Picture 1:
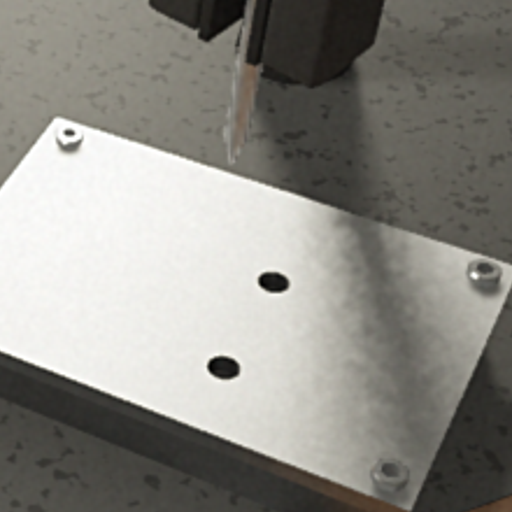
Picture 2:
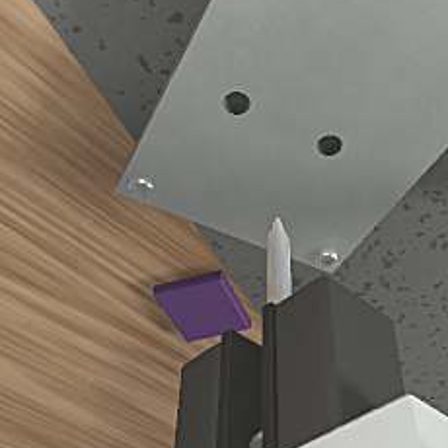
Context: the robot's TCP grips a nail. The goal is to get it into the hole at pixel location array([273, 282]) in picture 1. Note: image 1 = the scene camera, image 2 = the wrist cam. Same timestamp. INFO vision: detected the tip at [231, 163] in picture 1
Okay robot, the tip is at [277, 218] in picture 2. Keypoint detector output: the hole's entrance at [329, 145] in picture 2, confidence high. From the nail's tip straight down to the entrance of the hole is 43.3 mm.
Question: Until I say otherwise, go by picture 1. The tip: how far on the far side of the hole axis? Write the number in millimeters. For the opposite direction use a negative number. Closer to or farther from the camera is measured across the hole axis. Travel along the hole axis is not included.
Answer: -17.8

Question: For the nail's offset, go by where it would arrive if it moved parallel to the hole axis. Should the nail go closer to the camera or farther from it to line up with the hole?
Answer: Farther
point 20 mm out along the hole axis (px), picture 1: [289, 207]
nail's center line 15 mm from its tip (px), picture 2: [278, 277]
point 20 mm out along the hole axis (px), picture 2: [335, 198]
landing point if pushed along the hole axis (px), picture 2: [273, 91]
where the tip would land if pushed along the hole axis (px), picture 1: [201, 333]
